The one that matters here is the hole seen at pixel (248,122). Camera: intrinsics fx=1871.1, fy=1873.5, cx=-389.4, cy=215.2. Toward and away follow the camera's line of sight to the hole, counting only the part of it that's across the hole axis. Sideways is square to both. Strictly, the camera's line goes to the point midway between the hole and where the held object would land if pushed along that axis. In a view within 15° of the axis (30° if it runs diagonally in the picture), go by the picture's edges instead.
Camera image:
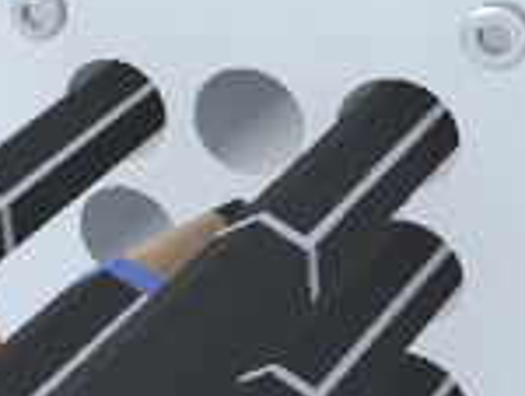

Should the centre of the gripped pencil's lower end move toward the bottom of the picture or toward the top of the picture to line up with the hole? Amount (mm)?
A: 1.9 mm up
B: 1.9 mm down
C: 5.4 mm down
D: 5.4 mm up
D

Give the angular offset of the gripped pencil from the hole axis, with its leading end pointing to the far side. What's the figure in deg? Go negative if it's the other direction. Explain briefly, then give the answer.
If it were straight, the gripped pencil would be seen about 36° from end-on
It's seen about 35° from end-on
Its tail end leans 36 - 35 = 1° to the near side, so its leading end points to the far side
Answer: +1

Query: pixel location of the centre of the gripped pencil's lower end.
[239, 202]

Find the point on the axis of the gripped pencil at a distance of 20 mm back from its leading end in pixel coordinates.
[147, 286]

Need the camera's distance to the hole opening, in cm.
20.8 cm

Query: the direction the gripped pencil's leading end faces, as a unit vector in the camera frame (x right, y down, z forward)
[0.65, -0.40, 0.64]

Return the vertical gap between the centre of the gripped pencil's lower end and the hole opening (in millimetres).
11.0

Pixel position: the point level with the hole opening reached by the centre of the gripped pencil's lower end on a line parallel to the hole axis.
[285, 159]
